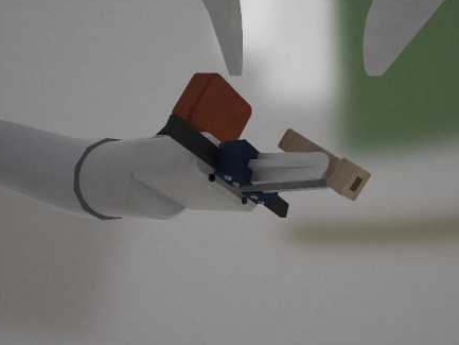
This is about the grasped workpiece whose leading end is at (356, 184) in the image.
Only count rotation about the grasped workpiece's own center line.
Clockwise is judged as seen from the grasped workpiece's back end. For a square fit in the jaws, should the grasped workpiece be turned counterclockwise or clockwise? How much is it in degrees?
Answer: Counterclockwise, 11 degrees
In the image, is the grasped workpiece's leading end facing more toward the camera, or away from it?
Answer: Toward
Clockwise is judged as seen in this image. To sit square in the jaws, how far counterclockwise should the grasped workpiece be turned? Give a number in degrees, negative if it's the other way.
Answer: -11
